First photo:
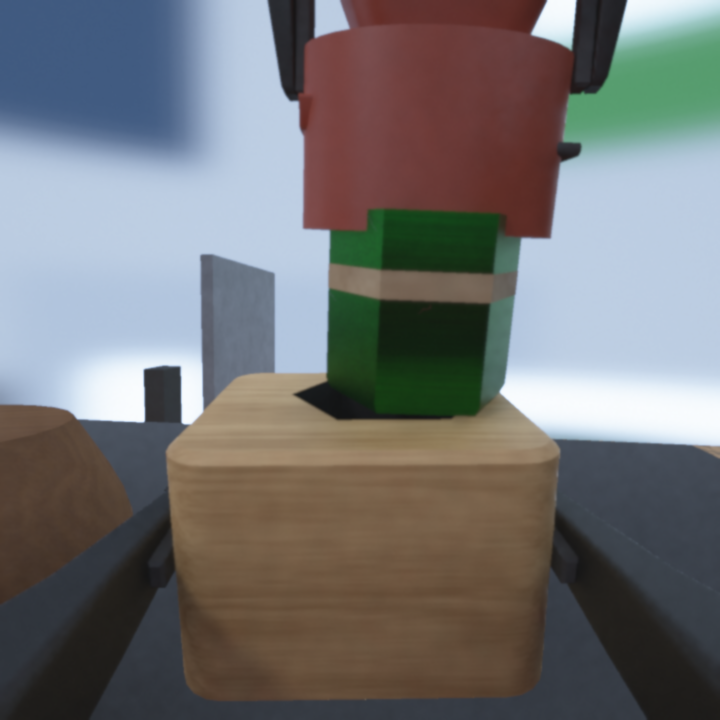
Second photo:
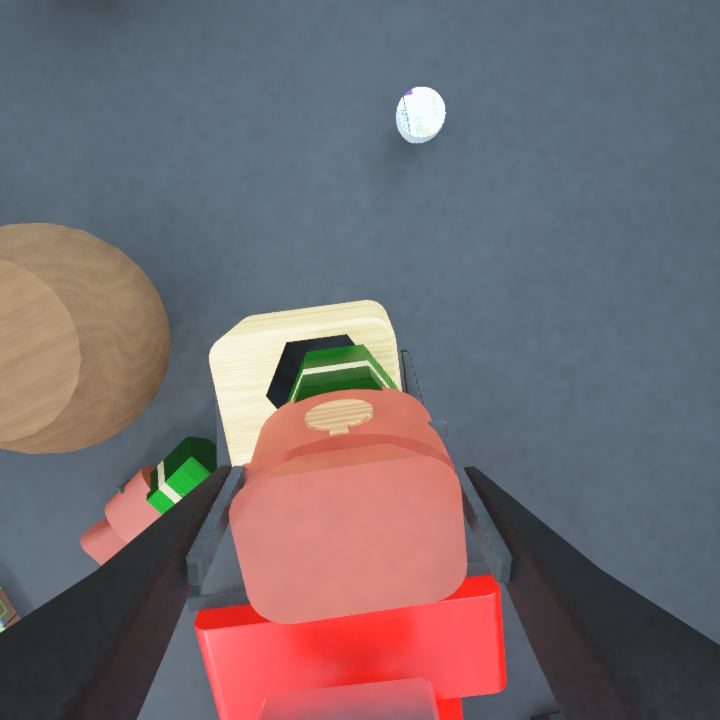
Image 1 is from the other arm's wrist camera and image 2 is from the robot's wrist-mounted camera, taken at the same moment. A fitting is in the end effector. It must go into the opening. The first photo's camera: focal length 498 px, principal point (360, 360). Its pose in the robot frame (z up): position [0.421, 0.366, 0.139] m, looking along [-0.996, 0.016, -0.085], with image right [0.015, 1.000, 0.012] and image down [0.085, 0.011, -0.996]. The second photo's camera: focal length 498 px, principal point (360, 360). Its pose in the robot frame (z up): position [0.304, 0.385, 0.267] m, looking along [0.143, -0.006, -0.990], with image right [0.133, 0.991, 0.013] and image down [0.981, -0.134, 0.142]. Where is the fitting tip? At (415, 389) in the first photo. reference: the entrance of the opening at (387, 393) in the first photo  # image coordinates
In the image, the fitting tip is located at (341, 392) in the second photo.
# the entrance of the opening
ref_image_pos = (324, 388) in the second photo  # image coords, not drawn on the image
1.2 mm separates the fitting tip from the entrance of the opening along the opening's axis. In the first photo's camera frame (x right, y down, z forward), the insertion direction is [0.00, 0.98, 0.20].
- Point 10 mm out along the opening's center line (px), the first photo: (387, 339)
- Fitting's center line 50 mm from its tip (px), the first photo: (436, 80)
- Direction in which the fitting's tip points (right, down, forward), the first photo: [-0.04, 0.97, 0.24]
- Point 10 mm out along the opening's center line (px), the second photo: (322, 399)
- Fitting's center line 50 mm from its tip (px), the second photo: (348, 483)
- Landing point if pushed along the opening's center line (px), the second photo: (342, 391)
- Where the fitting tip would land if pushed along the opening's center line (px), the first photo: (415, 395)
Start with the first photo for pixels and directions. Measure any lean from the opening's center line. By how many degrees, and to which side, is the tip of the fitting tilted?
2.5° to the left
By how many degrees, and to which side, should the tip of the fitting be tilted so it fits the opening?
2.5° to the right
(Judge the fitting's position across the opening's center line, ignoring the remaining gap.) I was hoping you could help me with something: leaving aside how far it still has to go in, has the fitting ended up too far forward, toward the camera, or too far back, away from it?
forward
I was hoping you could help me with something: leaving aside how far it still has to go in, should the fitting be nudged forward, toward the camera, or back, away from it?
back
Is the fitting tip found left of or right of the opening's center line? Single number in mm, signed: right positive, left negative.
5.0
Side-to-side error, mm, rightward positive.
5.0 mm
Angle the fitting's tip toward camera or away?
toward
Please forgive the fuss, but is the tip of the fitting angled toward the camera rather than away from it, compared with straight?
No
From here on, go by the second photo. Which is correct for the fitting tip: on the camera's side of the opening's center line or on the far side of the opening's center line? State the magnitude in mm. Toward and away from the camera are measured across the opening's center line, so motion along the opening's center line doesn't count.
Far side, 0.2 mm
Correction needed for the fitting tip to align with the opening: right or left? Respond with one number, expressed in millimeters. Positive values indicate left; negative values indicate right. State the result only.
5.1
